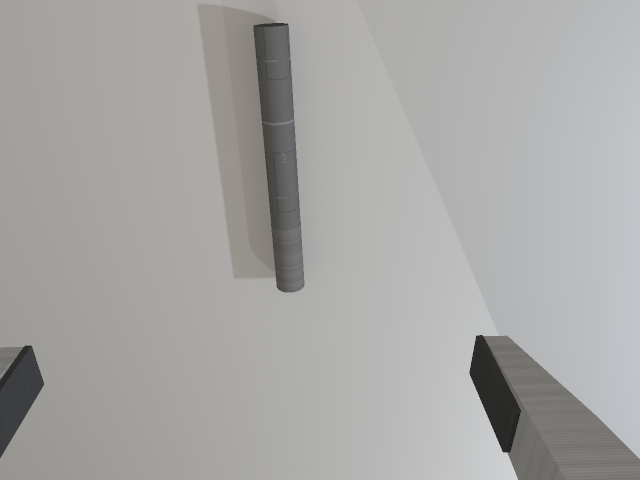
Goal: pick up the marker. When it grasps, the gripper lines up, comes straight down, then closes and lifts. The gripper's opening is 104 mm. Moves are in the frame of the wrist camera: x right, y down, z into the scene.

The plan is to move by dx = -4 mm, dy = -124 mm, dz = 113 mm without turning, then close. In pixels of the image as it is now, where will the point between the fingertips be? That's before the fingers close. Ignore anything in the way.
(279, 32)

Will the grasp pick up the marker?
Yes.
